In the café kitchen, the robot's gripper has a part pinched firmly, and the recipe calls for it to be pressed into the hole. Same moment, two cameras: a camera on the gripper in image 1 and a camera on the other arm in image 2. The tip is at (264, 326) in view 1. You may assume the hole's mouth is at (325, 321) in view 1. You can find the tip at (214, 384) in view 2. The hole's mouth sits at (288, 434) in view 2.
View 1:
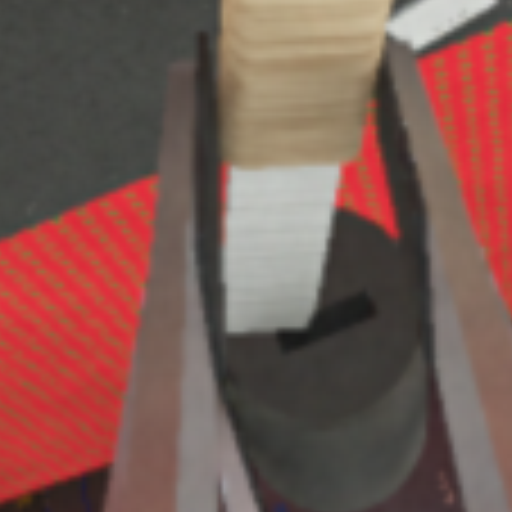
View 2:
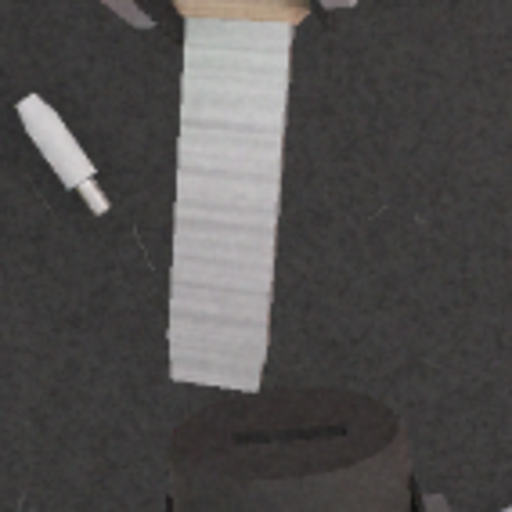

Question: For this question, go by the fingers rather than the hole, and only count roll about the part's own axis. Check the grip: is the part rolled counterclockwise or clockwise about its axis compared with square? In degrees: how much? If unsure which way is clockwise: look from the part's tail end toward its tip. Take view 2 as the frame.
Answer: 3° counterclockwise
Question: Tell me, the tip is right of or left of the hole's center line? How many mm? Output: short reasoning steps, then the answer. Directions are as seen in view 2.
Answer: Tip at (214, 384), hole at (288, 434)
Gap along the axis ≈ 10.5 mm
Pushed straight in, it lands at (220, 441)
Its miss has a component of 68.1 px left
Scale that way ≈ 5.73 px/mm
Offset = 68.1 / 5.73 = 11.9 mm
Answer: 11.9 mm left
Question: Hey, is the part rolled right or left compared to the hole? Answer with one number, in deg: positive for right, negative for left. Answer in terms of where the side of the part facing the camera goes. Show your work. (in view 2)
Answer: Across its tip, its midline runs from (172, 378) to (257, 391)
Matched to the hole, that would run from (170, 381) to (258, 387)
So it's rolled about 14° left
Answer: -14
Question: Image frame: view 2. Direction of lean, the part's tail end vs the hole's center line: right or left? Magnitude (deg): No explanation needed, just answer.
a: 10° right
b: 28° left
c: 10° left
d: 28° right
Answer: a
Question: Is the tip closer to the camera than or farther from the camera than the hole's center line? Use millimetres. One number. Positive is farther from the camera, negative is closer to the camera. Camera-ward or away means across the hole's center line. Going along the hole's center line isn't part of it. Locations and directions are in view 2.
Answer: -0.1
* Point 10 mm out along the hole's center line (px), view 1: (322, 300)
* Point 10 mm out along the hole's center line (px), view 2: (283, 380)
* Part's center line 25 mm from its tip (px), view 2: (224, 241)
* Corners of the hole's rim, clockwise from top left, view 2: (232, 433), (343, 424), (347, 436), (231, 445)
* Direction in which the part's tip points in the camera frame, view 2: [-0.07, 0.97, 0.22]
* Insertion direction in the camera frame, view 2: [0.09, 0.97, 0.22]
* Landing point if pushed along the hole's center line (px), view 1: (269, 348)
